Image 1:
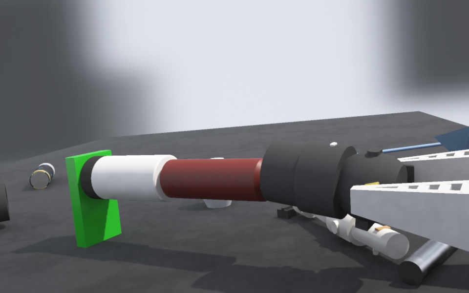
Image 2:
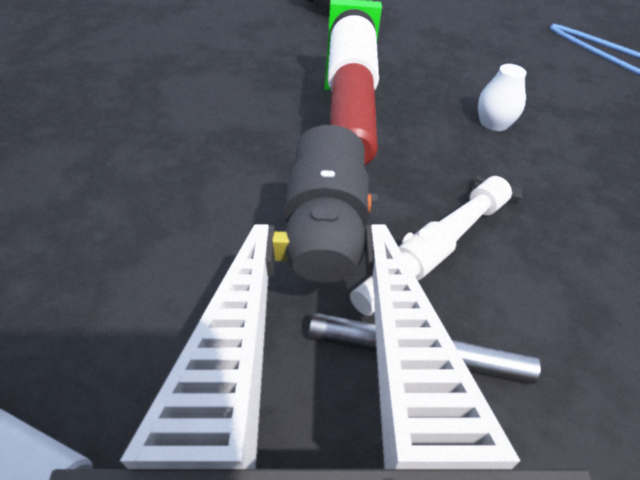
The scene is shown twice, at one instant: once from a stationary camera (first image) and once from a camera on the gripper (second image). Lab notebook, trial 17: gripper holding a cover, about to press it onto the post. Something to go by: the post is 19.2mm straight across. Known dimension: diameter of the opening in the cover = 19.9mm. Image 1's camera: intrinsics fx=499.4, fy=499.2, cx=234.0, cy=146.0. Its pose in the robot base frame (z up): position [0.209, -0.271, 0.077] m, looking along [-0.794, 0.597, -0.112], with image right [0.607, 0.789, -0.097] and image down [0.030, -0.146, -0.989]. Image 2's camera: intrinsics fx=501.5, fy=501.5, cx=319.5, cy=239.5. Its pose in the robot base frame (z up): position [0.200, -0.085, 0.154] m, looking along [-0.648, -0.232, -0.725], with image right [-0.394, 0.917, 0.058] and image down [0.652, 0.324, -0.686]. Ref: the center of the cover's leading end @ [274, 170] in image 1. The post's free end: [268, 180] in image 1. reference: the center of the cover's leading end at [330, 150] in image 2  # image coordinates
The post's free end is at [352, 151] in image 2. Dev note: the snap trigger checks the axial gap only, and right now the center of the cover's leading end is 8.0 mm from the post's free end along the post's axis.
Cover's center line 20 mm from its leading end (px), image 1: [319, 178]
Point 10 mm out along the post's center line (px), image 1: [289, 180]
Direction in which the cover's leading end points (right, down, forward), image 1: [-0.85, -0.12, 0.51]
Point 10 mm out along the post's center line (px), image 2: [352, 167]
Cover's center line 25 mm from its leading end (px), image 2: [327, 202]
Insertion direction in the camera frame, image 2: [0.05, -0.72, 0.69]
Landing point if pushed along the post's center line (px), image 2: [331, 137]
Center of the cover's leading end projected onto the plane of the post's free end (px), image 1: [257, 170]
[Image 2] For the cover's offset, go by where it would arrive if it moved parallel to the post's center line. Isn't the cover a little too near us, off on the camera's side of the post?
Yes
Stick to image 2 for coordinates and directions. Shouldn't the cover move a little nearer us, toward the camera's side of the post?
No
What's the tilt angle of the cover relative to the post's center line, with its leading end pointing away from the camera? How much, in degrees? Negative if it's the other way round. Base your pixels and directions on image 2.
-8
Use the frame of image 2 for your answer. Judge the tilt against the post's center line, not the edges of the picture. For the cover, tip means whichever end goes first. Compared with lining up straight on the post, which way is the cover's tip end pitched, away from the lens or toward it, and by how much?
Toward the lens, 8°
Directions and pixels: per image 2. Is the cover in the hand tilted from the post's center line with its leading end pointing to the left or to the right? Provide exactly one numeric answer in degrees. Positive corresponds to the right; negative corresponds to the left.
1
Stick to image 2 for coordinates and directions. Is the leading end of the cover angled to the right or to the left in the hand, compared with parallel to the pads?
Right
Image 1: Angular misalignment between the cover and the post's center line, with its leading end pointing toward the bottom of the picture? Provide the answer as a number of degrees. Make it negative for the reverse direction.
-8
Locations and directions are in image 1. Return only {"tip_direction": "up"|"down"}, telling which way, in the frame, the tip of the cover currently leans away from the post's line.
{"tip_direction": "up"}
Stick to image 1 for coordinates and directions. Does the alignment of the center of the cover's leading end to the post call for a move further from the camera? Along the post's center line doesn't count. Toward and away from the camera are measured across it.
Yes
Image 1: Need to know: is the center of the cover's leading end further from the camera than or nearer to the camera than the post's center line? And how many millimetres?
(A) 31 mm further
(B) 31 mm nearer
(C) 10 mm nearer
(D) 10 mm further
C
